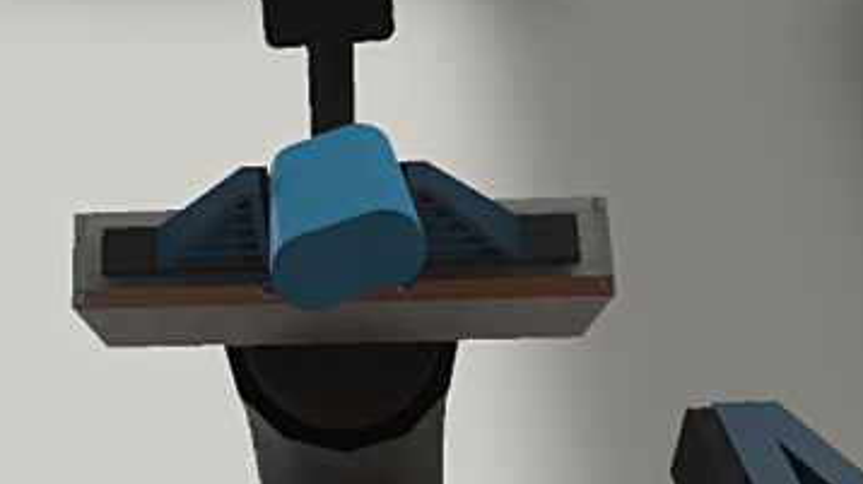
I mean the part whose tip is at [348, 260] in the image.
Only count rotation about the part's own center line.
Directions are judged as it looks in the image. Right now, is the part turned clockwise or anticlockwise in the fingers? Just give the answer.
anticlockwise

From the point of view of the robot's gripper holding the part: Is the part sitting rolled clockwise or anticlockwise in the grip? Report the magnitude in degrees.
16° clockwise

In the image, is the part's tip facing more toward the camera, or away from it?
toward

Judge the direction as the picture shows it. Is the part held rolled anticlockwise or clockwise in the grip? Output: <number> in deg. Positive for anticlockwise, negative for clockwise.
16

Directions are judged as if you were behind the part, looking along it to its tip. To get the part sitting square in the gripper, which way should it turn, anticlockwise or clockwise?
anticlockwise
